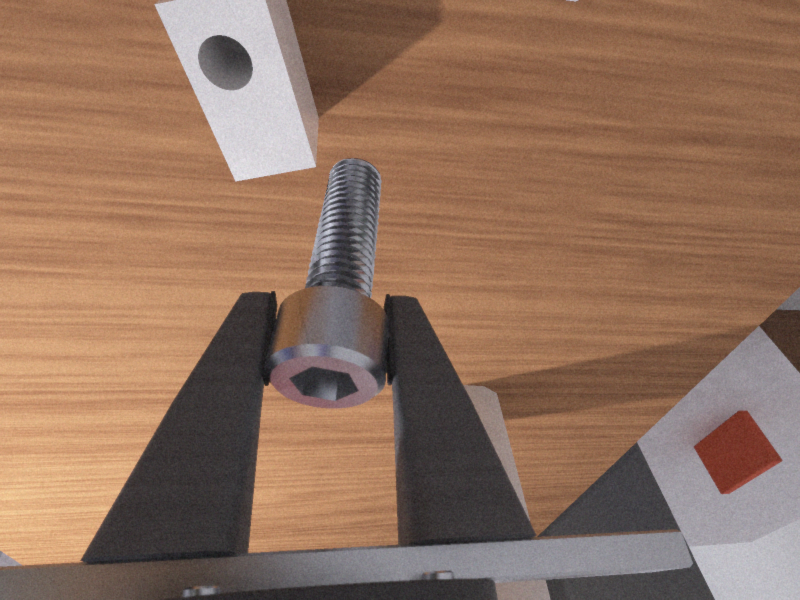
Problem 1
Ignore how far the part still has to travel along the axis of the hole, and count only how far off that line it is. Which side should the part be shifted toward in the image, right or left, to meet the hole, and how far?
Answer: Left, 44 mm
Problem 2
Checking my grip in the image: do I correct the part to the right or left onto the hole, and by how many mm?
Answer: Left, 44 mm
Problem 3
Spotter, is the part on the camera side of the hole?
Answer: No
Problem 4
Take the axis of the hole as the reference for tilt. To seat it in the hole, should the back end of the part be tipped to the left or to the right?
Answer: right
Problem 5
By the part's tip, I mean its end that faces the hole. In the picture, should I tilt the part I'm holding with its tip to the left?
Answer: Yes
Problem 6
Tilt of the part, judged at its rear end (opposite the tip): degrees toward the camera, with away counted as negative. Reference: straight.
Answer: -7°
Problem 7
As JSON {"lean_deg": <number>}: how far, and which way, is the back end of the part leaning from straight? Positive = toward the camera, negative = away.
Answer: {"lean_deg": -7}
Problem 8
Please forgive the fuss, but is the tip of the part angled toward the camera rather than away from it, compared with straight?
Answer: Yes
